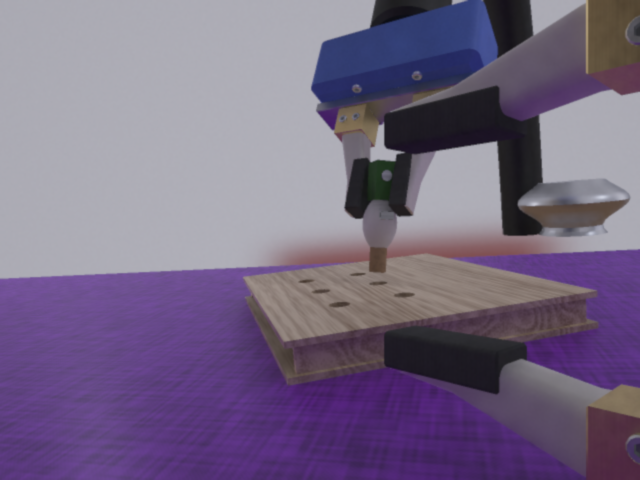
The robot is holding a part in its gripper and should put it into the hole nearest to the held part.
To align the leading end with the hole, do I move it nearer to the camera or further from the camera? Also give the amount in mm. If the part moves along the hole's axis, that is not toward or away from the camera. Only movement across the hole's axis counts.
Unclear from this view: somewhere between 11 mm nearer and 0 mm. I'd look again from closer, or from another side.
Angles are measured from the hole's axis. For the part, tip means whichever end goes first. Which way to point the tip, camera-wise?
Away from the camera.
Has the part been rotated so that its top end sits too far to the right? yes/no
yes
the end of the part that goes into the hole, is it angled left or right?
left
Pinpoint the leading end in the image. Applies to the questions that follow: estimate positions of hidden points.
[377, 272]
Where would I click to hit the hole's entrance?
[378, 283]
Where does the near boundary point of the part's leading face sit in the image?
[377, 272]
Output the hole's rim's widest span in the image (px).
19
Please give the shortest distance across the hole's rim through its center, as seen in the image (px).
4
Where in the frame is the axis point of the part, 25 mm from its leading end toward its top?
[379, 222]
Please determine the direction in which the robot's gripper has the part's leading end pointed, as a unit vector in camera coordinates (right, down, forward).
[-0.05, 1.00, 0.01]
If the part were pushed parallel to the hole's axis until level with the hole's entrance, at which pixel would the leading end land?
[378, 281]
